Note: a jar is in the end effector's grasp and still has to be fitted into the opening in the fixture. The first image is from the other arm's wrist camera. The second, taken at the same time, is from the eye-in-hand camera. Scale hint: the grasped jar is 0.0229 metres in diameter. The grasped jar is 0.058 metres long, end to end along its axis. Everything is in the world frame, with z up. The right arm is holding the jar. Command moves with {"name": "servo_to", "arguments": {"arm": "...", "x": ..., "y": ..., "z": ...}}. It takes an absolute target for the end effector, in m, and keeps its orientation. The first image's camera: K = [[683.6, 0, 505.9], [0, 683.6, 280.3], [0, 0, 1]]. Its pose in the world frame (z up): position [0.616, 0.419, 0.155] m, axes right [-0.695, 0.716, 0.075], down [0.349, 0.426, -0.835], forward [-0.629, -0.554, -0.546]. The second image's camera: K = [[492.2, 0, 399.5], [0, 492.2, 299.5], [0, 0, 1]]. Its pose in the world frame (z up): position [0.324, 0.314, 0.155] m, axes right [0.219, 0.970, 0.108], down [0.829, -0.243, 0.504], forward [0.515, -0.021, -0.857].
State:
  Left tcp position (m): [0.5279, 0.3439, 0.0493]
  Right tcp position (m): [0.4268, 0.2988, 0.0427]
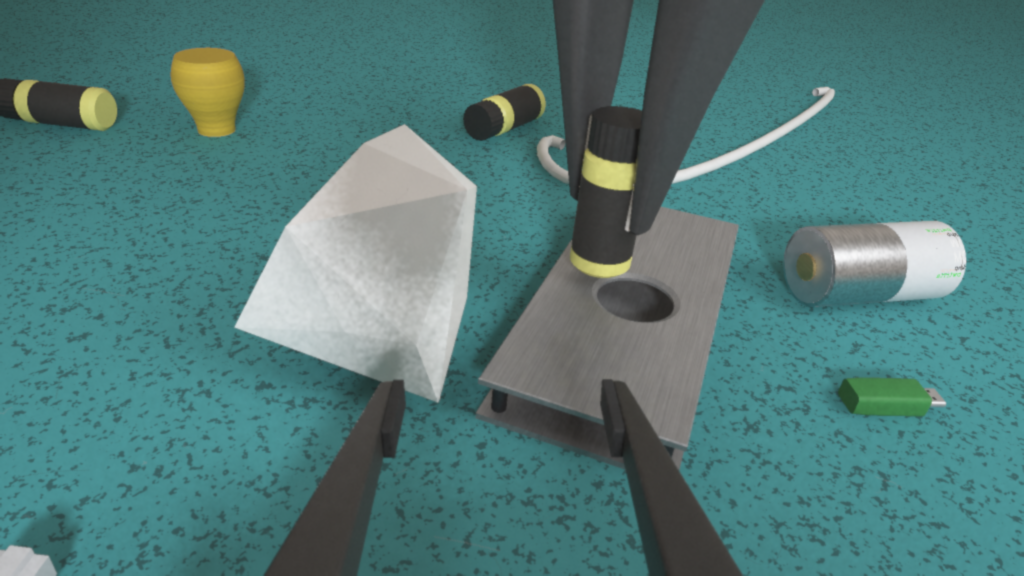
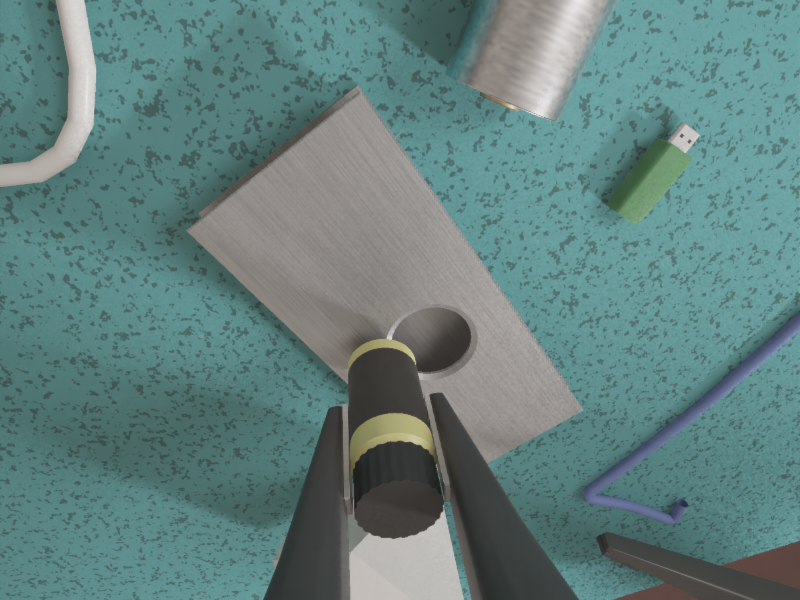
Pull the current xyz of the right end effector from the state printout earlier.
[0.4268, 0.2988, 0.0427]
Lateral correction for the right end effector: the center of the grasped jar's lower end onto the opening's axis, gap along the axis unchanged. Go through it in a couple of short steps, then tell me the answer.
Now at [0.4268, 0.2988, 0.0427]
Move by [0.0007, 0.0184, 0.0000]
x: 0.4268 + 0.0007 = 0.4275
y: 0.2988 + 0.0184 = 0.3172
z: 0.0427 + 0.0000 = 0.0427
Answer: {"name": "servo_to", "arguments": {"arm": "right", "x": 0.4275, "y": 0.3172, "z": 0.0427}}
